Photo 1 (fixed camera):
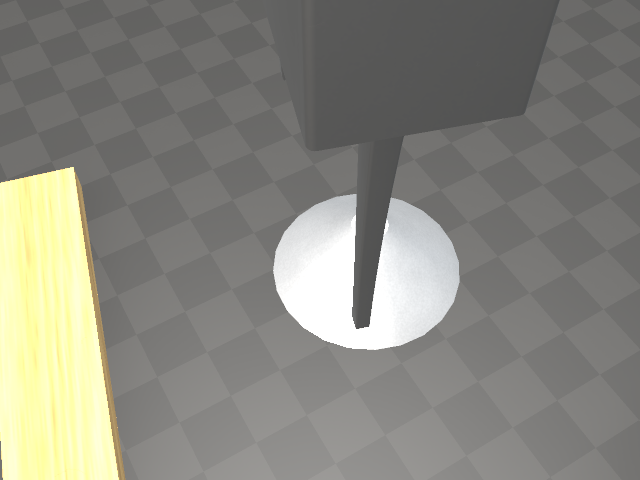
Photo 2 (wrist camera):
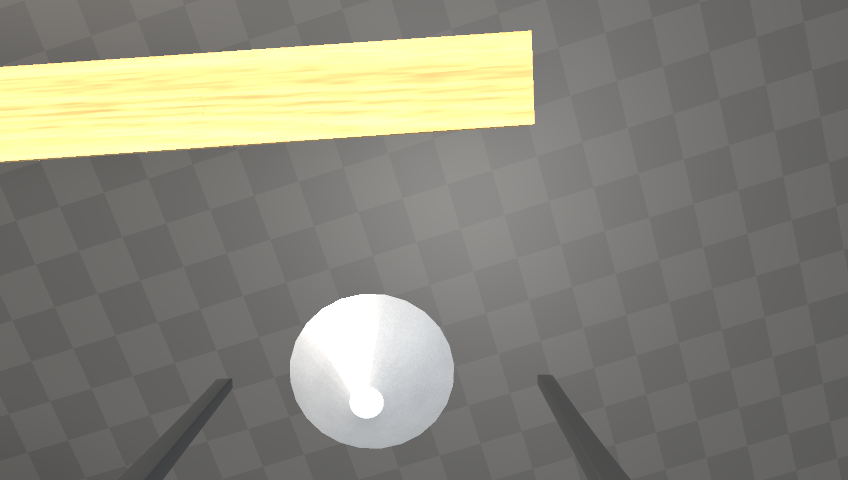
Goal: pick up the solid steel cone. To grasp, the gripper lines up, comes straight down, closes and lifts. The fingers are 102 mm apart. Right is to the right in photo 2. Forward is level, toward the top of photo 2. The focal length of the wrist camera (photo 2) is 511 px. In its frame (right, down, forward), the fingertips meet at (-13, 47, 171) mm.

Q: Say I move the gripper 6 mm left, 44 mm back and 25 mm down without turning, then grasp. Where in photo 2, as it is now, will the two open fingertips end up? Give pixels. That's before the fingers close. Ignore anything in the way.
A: (245, 460) and (503, 456)

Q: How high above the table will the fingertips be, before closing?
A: 17 mm

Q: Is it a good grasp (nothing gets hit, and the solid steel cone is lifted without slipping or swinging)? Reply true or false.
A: false
